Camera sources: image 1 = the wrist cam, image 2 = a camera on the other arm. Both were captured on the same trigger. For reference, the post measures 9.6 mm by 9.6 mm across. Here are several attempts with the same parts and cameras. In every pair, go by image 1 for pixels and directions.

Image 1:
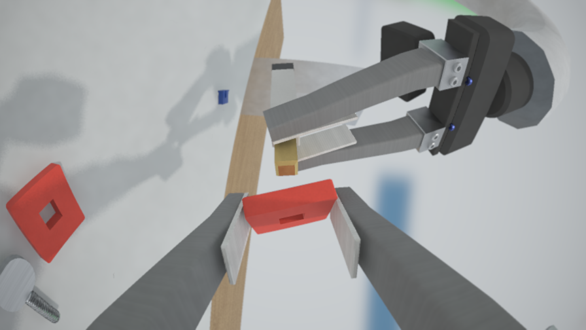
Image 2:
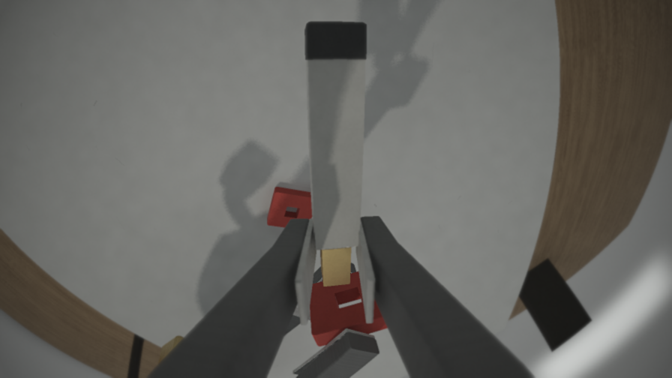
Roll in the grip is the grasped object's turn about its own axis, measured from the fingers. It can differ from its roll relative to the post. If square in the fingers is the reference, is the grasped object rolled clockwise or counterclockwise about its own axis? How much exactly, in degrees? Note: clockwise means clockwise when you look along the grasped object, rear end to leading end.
clockwise, 1.2°

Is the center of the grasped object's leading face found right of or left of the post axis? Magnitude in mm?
0.0 mm

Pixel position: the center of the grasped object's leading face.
[288, 202]

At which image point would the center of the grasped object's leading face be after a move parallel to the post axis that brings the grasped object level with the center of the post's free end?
[287, 178]

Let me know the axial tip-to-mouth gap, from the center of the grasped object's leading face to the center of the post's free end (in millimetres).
12.1 mm

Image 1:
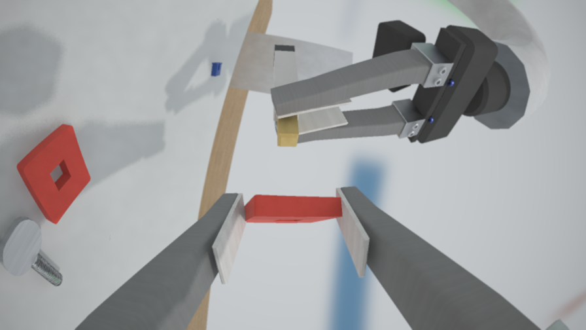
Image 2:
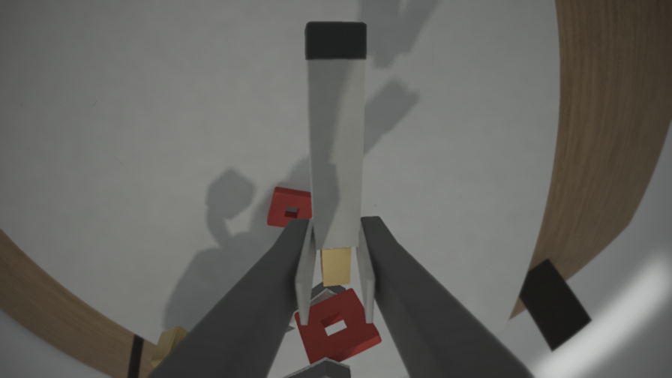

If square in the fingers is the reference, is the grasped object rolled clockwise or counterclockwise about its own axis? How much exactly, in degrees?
clockwise, 18.7°

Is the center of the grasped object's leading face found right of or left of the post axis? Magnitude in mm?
left, 1.3 mm

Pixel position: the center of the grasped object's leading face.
[287, 202]

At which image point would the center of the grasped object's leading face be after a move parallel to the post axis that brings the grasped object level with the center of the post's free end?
[285, 140]

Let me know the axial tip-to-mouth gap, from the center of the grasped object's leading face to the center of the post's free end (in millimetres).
32.0 mm
